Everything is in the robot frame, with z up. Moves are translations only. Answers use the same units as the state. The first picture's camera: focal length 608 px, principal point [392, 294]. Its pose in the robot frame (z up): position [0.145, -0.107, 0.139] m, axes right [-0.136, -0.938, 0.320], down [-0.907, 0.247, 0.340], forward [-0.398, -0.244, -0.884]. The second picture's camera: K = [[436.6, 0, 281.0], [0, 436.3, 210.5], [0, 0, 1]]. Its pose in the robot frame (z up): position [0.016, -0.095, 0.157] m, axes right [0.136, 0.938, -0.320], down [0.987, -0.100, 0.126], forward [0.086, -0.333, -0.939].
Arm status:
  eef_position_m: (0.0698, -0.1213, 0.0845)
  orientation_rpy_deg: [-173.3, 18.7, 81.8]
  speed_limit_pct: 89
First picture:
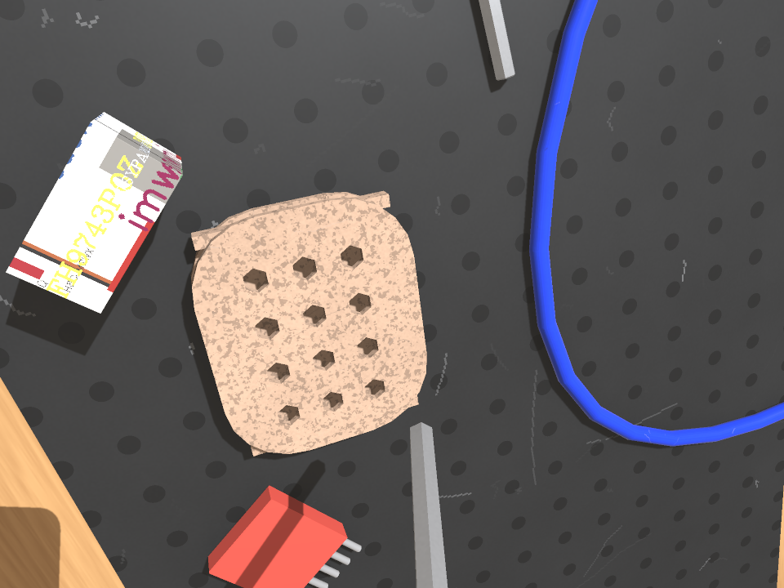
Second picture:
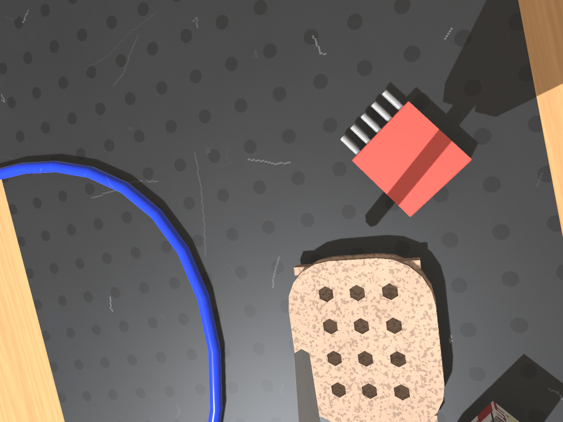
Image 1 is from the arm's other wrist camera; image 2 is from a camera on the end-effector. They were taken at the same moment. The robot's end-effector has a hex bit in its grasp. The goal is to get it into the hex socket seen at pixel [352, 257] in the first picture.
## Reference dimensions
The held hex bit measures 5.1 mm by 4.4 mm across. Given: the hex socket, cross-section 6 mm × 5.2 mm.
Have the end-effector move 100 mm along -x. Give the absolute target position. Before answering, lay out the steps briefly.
Now at (0.0698, -0.1213, 0.0845)
Move by (-0.1000, 0.0000, 0.0000)
x: 0.0698 - 0.1000 = -0.0302
y: -0.1213 + 0.0000 = -0.1213
z: 0.0845 + 0.0000 = 0.0845
Final answer: (-0.0302, -0.1213, 0.0845)
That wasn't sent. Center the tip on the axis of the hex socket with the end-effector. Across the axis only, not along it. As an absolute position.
(0.0976, -0.1206, 0.0845)
